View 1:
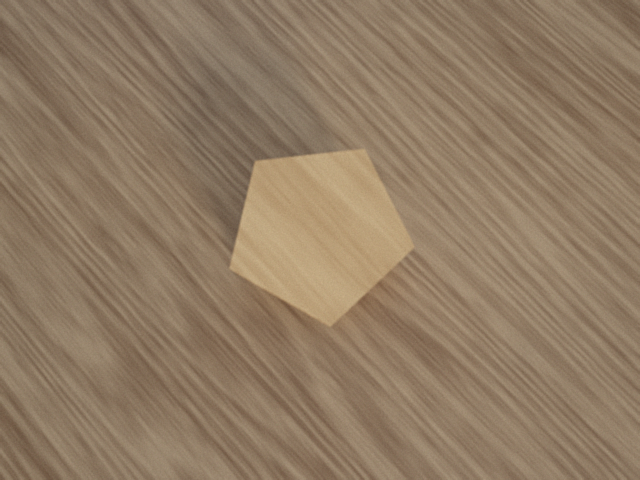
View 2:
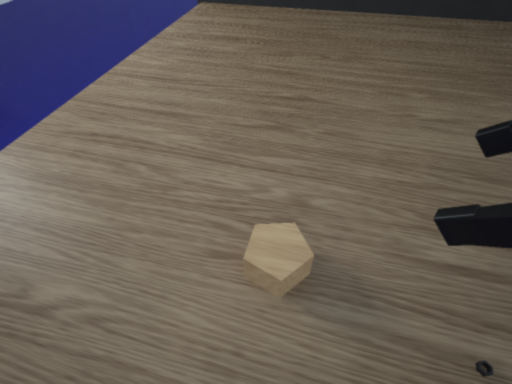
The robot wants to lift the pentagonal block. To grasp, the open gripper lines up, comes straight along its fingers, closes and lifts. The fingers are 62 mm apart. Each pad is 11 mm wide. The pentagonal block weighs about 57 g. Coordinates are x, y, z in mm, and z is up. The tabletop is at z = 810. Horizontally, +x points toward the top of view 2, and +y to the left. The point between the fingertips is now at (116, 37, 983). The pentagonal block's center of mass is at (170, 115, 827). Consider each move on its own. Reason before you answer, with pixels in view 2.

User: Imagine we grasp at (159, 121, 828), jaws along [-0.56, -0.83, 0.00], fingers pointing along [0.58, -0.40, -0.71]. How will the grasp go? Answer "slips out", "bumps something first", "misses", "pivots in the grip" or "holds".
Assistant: Open fingertips: (243, 250) and (299, 283)
Their height above the table: 18 mm
Way in: clear.
The fingers overlap it by 23 mm from their tips.
Width at the pads: 51 mm
Once gripped, the pads press on it about 20° from head-on.
Weight: about 57 g
Center of mass: (276, 256)
The pads can hold that.
Answer: holds

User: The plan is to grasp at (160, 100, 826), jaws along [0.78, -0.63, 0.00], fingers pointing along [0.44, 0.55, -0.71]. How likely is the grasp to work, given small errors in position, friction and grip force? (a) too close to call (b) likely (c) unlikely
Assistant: Open fingertips: (273, 291) and (310, 245)
Their height above the table: 16 mm
Way in: clear.
The fingers overlap it by 23 mm from their tips.
Width at the pads: 48 mm
Once gripped, the pads press on it about 20° from head-on.
Weight: about 57 g
Center of mass: (276, 256)
The pads can hold that.
Answer: b

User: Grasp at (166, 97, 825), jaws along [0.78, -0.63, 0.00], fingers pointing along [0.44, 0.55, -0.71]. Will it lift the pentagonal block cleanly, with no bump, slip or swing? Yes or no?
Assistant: Open fingertips: (276, 285) and (311, 240)
Their height above the table: 15 mm
Way in: a finger hits the pentagonal block at (282, 281).
Answer: No

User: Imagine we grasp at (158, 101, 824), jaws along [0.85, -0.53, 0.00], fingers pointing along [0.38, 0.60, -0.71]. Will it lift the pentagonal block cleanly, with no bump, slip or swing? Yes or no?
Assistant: Open fingertips: (275, 296) and (305, 245)
Their height above the table: 14 mm
Way in: clear.
The fingers overlap it by 25 mm from their tips.
Width at the pads: 51 mm
Once gripped, the pads press on it about 20° from head-on.
Weight: about 57 g
Center of mass: (276, 256)
The pads can hold that.
Answer: Yes

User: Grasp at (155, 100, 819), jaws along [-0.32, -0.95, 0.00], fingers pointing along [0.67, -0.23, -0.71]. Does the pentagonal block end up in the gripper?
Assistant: Open fingertips: (261, 265) and (324, 284)
Their height above the table: 9 mm
Way in: a finger hits the pentagonal block at (255, 265).
Answer: No
